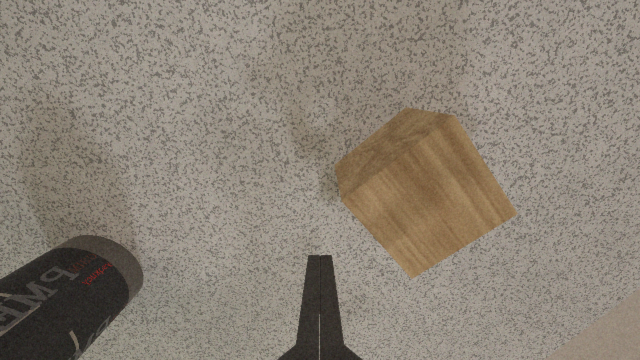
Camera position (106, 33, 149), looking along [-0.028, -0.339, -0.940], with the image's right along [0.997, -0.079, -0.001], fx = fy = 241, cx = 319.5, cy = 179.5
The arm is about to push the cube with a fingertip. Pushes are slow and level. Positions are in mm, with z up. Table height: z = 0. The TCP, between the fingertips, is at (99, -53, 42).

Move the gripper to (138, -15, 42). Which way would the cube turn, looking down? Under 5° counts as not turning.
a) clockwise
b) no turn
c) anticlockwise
a
